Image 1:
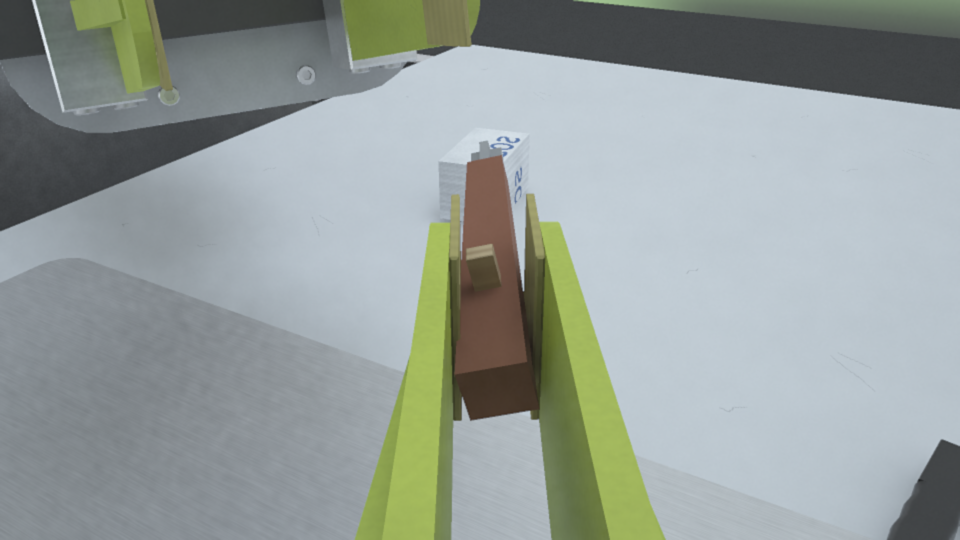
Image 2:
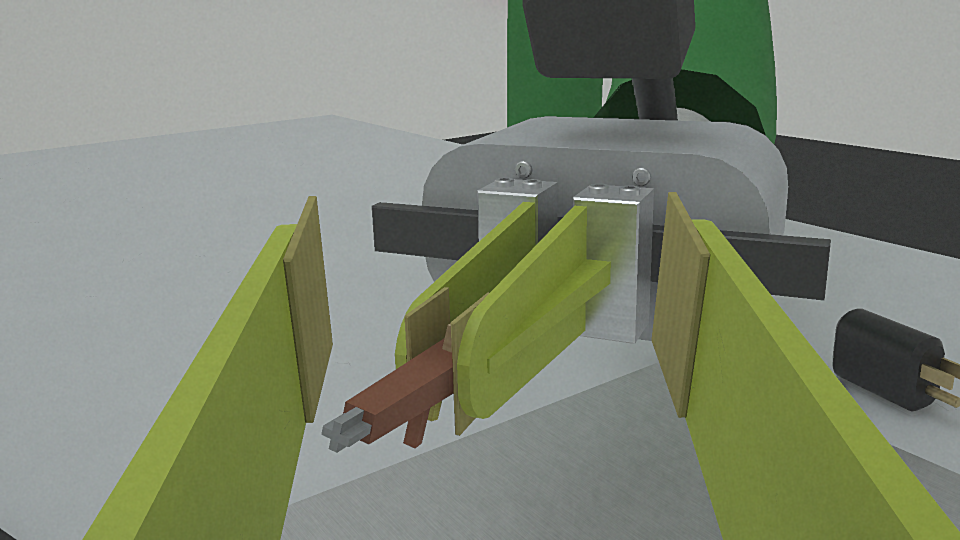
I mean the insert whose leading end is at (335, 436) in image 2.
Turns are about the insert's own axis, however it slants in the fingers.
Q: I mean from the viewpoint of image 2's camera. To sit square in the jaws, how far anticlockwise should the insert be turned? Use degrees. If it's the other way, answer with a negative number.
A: 13

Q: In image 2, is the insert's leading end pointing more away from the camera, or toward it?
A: toward

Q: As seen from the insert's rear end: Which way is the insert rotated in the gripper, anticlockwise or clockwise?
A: anticlockwise

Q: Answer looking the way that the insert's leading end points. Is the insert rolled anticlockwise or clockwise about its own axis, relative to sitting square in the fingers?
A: anticlockwise
